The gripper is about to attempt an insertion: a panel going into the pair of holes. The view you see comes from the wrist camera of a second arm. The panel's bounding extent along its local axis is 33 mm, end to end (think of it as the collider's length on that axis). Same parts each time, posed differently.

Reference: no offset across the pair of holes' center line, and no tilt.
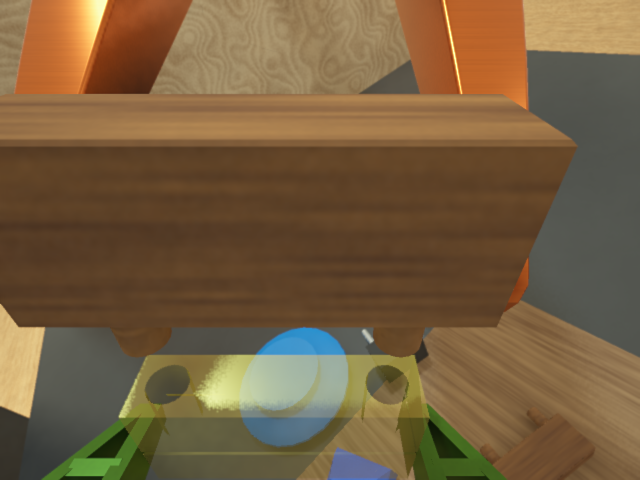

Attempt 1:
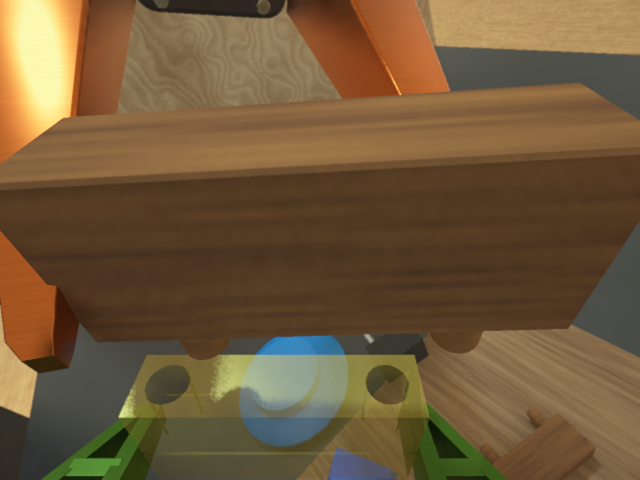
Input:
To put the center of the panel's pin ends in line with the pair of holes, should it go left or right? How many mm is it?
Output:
8.3 mm left

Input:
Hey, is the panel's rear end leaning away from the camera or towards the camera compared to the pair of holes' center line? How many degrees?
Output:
4° towards

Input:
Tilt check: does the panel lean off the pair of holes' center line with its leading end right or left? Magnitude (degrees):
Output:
5° right

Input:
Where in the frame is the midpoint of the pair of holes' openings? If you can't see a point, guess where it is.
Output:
[277, 383]

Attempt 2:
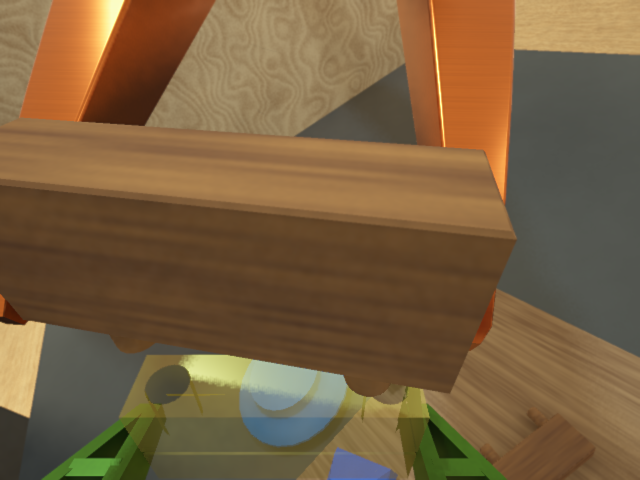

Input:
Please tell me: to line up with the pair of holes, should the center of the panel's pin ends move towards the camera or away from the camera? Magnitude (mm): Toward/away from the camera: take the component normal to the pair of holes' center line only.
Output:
1.1 mm towards

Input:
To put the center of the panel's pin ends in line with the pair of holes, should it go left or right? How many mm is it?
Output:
3.8 mm right

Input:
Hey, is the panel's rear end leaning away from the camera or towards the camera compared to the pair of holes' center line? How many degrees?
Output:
2° towards

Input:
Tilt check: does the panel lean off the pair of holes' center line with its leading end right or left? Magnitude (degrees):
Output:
1° right

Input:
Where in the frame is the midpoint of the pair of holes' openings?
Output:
[277, 383]

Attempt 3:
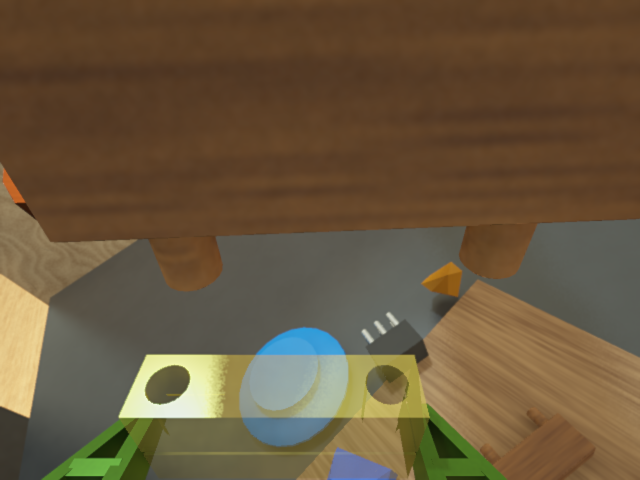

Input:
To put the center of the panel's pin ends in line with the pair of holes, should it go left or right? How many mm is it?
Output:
9.6 mm left

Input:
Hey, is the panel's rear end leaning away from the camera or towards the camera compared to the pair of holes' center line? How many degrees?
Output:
1° towards

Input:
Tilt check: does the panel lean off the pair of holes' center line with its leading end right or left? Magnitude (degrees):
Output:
2° right

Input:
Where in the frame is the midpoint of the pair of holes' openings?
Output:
[277, 383]

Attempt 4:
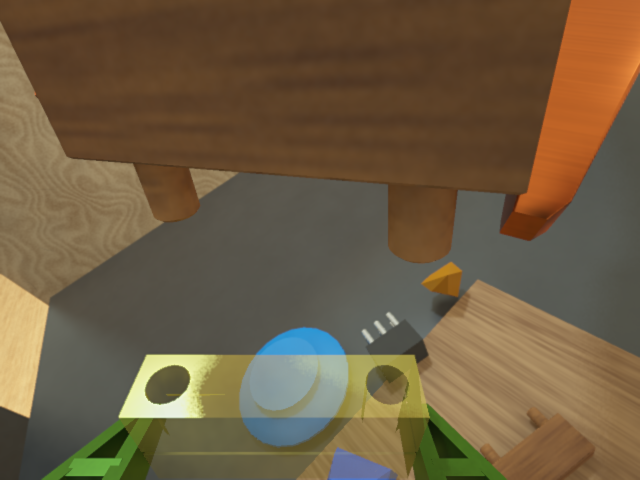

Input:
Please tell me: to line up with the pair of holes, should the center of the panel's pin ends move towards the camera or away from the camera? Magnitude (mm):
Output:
5.7 mm towards

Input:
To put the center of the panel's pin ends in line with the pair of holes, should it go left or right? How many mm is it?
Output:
2.7 mm left

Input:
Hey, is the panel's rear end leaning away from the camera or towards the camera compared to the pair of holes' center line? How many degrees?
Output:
5° away

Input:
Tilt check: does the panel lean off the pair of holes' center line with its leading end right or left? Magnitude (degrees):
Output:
5° right

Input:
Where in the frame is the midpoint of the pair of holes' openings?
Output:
[277, 383]

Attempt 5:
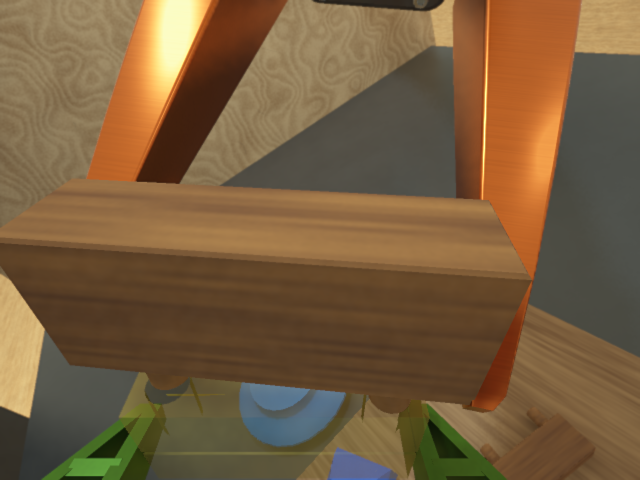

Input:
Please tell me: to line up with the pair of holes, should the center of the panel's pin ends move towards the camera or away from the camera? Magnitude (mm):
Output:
0.1 mm away

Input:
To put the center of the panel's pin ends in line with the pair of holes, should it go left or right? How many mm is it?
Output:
0.0 mm

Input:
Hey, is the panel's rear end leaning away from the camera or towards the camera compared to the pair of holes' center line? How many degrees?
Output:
0°

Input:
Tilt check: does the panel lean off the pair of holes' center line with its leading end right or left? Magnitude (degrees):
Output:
0°

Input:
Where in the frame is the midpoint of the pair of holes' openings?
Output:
[277, 383]
